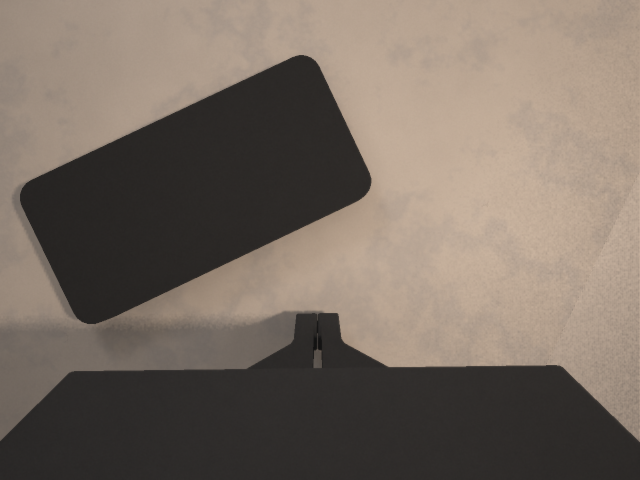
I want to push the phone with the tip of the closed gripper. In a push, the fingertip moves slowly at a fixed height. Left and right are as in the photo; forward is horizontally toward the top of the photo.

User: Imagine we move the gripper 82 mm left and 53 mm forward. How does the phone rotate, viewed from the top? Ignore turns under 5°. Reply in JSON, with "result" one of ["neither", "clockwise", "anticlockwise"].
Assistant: {"result": "clockwise"}
